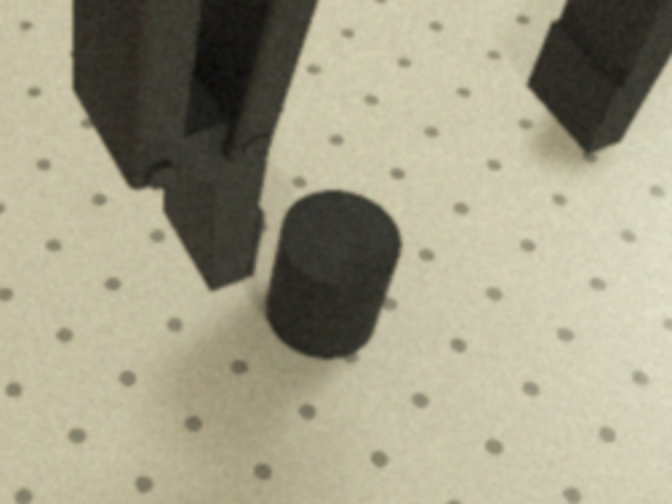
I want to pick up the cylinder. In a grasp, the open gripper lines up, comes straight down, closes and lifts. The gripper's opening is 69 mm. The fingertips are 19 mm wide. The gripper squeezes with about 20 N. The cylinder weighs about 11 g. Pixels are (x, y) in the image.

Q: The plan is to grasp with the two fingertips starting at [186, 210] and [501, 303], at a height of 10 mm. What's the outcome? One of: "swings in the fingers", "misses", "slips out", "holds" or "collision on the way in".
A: holds
